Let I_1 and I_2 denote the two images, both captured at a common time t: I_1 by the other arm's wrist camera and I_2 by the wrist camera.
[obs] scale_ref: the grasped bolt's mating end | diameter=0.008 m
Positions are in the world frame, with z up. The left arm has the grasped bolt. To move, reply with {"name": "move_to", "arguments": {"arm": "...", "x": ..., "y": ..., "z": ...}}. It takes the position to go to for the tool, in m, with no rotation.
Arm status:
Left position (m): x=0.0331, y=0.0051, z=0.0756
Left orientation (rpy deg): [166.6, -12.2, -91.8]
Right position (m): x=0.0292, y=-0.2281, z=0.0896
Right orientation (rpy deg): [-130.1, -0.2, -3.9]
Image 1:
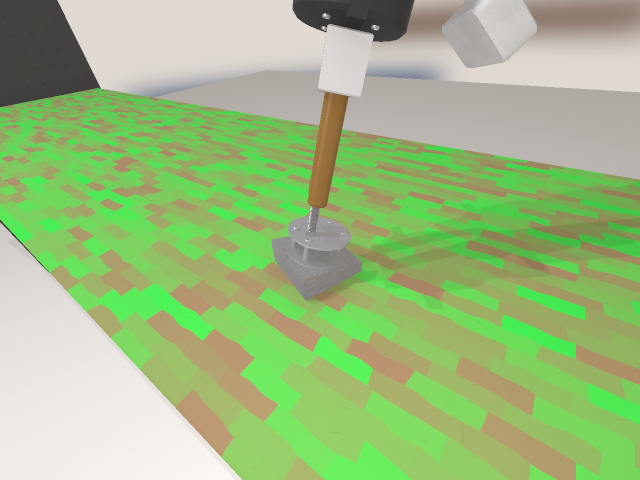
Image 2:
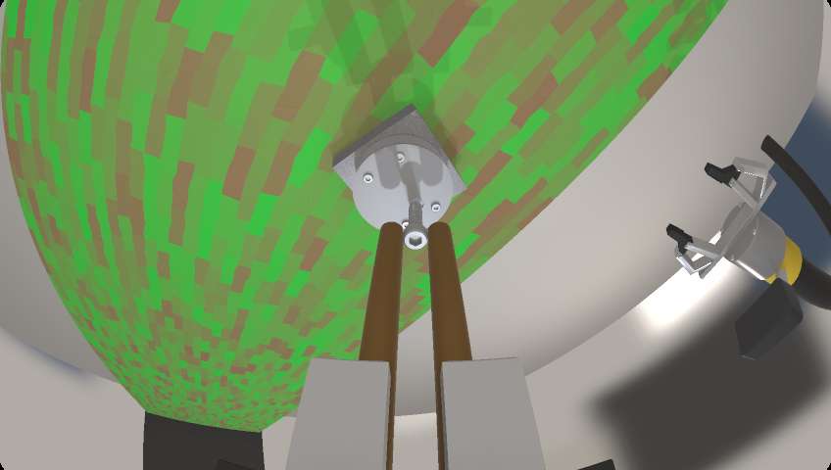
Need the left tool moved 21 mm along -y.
{"name": "move_to", "arguments": {"arm": "left", "x": 0.0331, "y": -0.0159, "z": 0.0756}}

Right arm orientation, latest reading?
[-130.1, -0.2, -3.9]
